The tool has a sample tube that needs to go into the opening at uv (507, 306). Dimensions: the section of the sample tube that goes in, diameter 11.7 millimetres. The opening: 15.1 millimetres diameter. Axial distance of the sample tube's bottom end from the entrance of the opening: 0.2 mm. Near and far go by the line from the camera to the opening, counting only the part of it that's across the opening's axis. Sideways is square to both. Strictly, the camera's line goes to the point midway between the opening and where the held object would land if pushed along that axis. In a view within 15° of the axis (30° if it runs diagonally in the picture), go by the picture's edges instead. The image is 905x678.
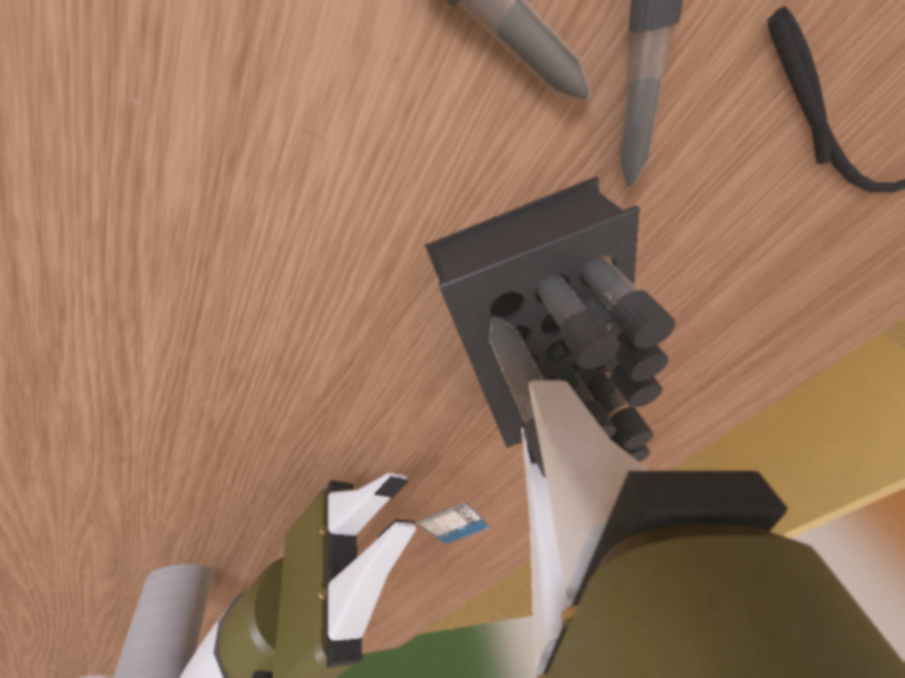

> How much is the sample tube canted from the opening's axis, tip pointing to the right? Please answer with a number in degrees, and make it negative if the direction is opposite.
0
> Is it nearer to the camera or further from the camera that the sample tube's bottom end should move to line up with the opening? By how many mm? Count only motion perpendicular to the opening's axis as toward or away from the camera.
nearer, 2.7 mm
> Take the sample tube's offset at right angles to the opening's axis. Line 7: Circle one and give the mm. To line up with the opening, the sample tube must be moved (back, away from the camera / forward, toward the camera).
Forward, toward the camera, 2.7 mm
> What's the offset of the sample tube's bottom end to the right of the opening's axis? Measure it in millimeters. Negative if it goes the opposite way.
-6.9
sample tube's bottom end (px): [495, 318]
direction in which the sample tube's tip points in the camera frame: [-0.22, -0.67, 0.71]
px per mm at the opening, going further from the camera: 1.8
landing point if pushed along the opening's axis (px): [494, 318]
